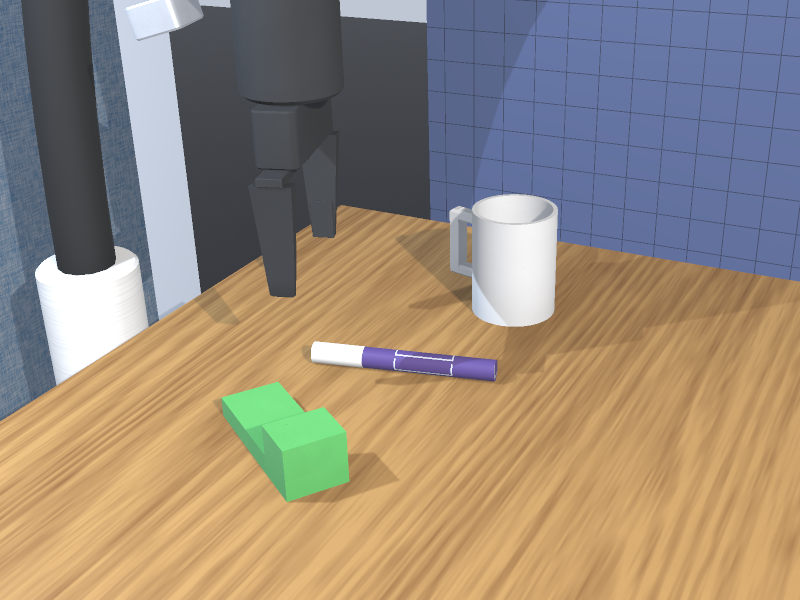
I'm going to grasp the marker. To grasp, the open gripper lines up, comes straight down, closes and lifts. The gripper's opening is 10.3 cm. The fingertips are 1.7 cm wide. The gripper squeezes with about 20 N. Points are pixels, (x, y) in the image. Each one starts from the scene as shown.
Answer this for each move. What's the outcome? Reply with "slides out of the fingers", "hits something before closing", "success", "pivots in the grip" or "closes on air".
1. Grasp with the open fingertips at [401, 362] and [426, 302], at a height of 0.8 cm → hits something before closing
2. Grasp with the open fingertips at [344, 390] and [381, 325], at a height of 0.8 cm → success
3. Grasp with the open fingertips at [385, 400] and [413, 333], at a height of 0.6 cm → success
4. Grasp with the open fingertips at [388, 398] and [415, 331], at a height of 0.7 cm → success
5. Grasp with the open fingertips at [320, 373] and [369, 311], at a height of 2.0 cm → closes on air
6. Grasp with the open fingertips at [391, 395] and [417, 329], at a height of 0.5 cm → success
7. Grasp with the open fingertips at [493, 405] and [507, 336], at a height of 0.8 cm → success
